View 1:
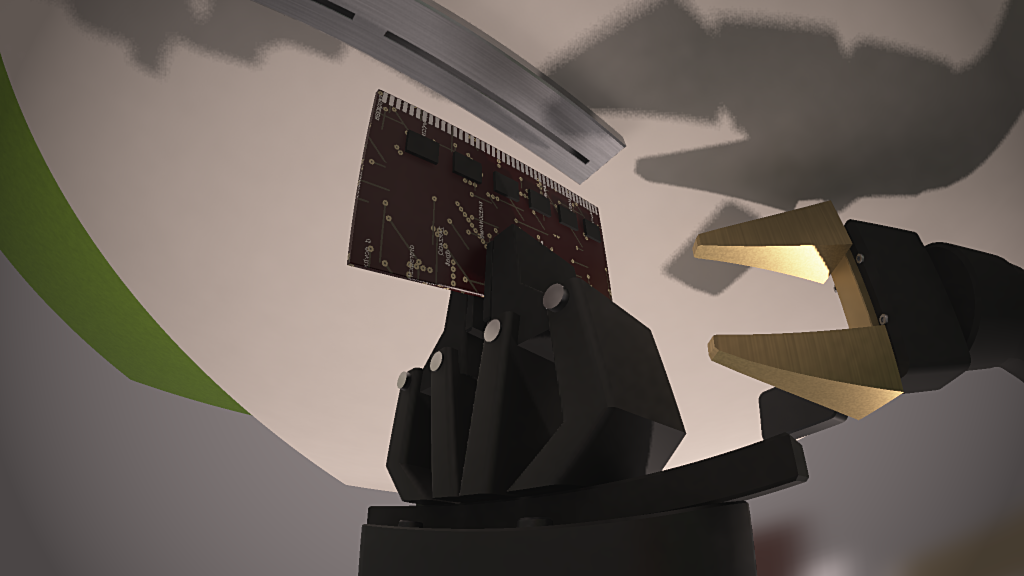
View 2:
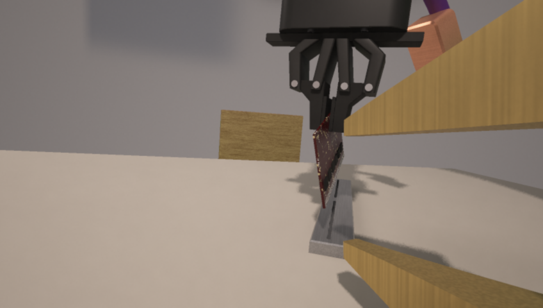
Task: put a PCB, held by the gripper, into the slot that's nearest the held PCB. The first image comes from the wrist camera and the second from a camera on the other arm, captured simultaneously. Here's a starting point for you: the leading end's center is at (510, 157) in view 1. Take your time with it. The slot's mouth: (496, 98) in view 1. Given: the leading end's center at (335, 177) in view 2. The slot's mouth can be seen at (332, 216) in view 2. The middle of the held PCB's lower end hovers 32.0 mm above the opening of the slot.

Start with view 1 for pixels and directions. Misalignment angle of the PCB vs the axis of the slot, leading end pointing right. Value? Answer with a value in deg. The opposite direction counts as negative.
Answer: -4
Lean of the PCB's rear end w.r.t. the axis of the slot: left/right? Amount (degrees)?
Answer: 4° right
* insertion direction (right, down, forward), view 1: [0.01, -0.81, 0.59]
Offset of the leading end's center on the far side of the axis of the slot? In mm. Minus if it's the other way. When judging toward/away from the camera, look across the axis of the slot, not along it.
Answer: 4.4
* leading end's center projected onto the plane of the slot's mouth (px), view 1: (511, 109)
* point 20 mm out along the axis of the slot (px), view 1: (493, 125)
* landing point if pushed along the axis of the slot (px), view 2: (331, 219)
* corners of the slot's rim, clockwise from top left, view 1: (391, 33), (586, 158), (582, 162), (388, 38)
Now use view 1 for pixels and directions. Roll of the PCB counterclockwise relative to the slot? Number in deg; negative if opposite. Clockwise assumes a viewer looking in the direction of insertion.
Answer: -6
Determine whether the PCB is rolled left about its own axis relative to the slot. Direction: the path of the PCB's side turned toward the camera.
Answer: no
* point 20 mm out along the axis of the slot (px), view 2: (334, 191)
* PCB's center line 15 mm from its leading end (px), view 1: (513, 198)
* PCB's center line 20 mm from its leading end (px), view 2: (332, 152)
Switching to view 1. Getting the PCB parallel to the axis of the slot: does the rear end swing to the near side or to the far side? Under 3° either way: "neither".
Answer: near side
